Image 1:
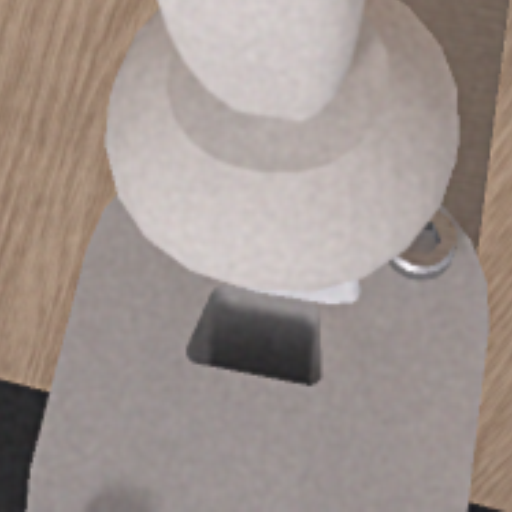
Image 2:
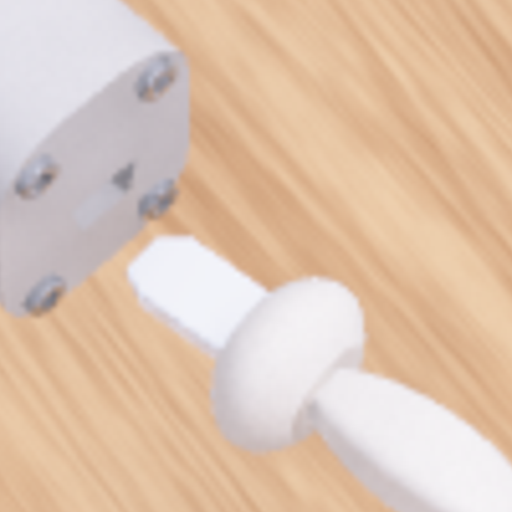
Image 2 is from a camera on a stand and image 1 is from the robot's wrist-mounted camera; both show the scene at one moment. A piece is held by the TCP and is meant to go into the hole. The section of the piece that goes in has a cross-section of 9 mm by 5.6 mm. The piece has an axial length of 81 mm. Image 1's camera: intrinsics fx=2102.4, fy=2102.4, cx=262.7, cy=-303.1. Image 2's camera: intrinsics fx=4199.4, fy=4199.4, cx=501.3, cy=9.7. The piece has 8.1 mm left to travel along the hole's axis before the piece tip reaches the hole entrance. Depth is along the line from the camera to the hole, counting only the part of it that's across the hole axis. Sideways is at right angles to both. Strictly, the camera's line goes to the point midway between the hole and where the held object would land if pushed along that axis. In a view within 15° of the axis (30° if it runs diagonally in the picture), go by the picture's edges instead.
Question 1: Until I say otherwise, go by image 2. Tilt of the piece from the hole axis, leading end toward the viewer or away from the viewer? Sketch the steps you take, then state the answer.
If it were straight, the piece would be seen about 69° from end-on
It's seen about 70° from end-on
Its rear end leans 70 - 69 = 1° away from the viewer, so its leading end points toward the viewer
Answer: toward
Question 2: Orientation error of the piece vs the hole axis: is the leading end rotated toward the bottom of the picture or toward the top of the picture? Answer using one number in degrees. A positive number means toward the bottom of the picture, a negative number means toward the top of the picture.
+6
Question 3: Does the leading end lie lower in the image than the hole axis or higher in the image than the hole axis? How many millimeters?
lower, 2.3 mm
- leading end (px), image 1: [297, 272]
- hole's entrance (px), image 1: [259, 332]
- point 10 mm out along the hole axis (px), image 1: [266, 270]
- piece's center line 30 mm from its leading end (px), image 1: [273, 33]
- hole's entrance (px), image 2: [104, 198]
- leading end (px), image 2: [143, 260]
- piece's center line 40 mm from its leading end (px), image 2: [434, 469]
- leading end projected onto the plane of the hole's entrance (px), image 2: [91, 214]
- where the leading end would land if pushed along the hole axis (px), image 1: [291, 322]
